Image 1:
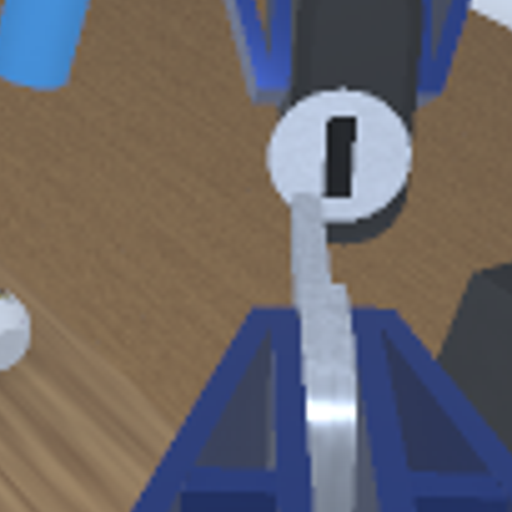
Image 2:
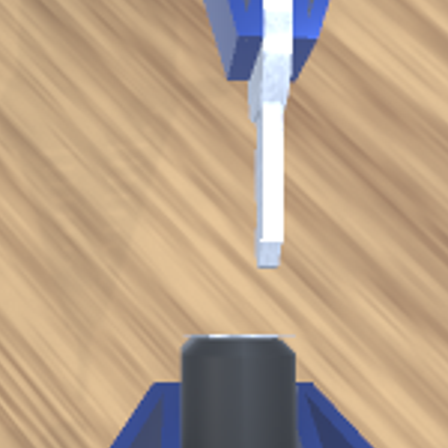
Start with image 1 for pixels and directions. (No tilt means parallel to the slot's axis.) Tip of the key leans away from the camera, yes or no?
No
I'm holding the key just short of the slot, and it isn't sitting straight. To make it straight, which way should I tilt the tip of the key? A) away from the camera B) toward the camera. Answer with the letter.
A
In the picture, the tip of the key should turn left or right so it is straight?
left
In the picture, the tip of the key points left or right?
right
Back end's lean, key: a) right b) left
b
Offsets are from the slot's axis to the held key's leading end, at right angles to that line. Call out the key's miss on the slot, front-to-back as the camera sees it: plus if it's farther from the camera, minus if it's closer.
+2 mm
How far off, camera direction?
2 mm too far from the camera.
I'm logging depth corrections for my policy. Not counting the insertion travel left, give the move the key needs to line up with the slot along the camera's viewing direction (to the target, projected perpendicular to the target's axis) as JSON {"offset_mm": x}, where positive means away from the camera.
{"offset_mm": -2}
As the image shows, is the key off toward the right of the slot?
No
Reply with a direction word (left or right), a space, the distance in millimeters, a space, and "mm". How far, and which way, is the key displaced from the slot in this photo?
left 5 mm
